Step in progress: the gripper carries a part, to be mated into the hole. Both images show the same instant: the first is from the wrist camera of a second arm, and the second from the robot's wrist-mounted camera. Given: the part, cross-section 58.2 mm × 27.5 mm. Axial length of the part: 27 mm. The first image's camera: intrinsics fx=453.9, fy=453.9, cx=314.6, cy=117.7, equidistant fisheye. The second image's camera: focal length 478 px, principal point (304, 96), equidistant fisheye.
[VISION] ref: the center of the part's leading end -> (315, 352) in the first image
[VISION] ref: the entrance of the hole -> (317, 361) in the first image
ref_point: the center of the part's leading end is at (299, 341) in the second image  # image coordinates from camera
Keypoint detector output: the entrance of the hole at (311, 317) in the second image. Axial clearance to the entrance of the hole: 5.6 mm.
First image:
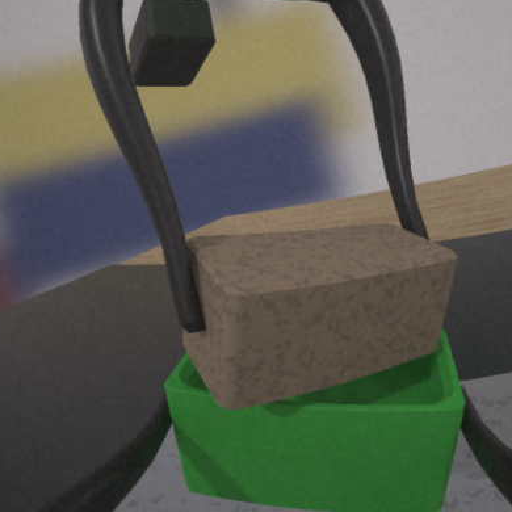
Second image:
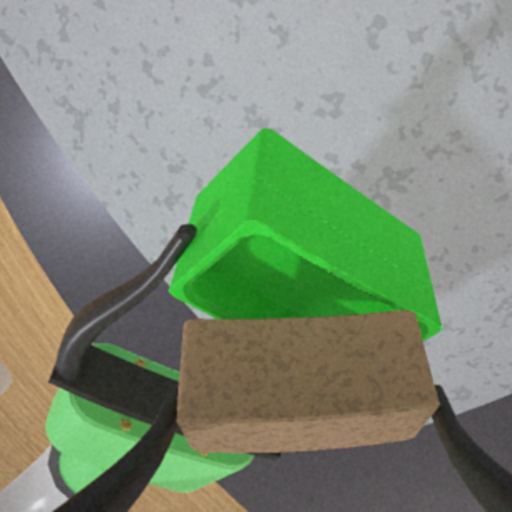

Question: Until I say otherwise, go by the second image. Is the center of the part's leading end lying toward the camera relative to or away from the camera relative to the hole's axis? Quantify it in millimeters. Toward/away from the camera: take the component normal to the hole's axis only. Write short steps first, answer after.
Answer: The second image: leading end at (299, 341), hole at (311, 317)
The first image: leading end at (315, 352), hole at (317, 361)
Let g be the gap along the axis, d the offset away from the second image's camera, and s the offset to the right in the second image
s ≈ -3.1 mm
In the second image it looks 6.6 mm out along the axis: 0.81 g + 0.58 d + 0.01 s = 6.6
In the first image it looks 2.1 mm out along the axis: 0.83 g - 0.46 d + 0.31 s = 2.1
Solving: g = 5.7 mm, d = 3.5 mm
=> away, 3.5 mm
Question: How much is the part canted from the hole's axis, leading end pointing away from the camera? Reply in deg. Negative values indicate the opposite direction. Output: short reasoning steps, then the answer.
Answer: If it were straight, the part would be seen about 57° from end-on
It's seen about 62° from end-on
Its back end leans 62 - 57 = 5° away from the camera, so its leading end points toward the camera
=> -5
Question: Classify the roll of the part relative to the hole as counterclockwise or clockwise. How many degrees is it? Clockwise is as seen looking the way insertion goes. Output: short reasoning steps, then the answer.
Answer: Across its leading end, its midline runs from (192, 342) to (403, 333)
Matched to the hole, that would run from (208, 308) to (371, 363)
So it's rolled about 38° counterclockwise
=> counterclockwise, 38°
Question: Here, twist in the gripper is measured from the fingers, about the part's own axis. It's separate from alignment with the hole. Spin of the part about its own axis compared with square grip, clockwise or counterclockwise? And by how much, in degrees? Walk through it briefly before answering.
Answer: Across its leading end, its midline runs from (192, 342) to (403, 333)
Square in the fingers, that would run from (193, 345) to (404, 331)
So it's rolled about 3° clockwise
=> clockwise, 3°
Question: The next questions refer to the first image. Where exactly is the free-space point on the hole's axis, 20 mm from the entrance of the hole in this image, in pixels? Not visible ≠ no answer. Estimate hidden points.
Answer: (317, 292)
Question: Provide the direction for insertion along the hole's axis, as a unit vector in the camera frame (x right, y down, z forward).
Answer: [0.01, 1.00, 0.06]
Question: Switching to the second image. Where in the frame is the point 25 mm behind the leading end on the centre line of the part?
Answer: (307, 428)
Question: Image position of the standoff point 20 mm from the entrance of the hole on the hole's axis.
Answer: (311, 382)
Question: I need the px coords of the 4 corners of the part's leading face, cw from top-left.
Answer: (185, 318), (413, 308), (394, 354), (198, 363)
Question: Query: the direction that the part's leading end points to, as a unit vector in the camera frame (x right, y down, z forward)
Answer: [-0.08, -0.54, 0.84]
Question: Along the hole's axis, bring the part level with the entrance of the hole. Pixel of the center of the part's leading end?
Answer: (300, 325)
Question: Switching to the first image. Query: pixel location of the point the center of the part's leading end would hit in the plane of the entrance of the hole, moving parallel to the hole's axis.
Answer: (315, 371)
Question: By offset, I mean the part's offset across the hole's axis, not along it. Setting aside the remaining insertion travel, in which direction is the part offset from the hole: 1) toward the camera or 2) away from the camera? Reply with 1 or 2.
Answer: 1
